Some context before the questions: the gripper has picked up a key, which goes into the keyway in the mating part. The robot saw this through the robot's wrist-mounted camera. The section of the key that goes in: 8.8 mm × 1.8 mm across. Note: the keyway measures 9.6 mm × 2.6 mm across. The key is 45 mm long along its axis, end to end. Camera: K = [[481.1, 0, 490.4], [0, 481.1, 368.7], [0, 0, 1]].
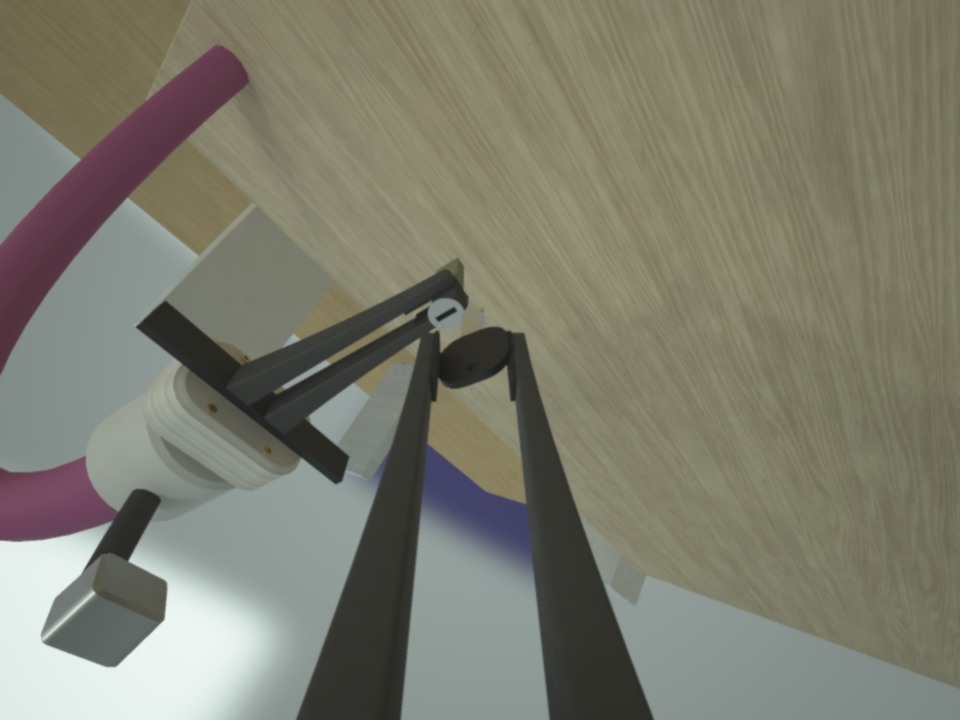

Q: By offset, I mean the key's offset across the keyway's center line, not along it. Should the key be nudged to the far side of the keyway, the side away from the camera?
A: Yes
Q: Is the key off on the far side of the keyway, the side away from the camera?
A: No
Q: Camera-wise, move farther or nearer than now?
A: Farther
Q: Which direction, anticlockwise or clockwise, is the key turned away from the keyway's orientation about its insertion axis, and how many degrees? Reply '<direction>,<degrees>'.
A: clockwise,9
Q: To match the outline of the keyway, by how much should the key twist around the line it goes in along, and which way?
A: Anticlockwise, 9°.
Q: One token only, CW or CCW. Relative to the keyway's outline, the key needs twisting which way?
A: CCW
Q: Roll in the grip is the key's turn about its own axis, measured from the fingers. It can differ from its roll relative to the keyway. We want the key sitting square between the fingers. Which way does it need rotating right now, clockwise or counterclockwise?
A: It needs rotating clockwise, by 24°.
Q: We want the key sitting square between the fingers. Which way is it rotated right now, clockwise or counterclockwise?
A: Right now it's rotated counterclockwise, by 24°.
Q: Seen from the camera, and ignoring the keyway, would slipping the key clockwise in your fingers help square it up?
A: Yes
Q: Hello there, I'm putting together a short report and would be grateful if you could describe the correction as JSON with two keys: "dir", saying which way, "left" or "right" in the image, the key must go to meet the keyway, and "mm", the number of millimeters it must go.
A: {"dir": "left", "mm": 10.6}
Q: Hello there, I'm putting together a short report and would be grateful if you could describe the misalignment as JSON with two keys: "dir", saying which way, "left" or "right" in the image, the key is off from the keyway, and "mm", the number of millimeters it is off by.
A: {"dir": "right", "mm": 10.6}
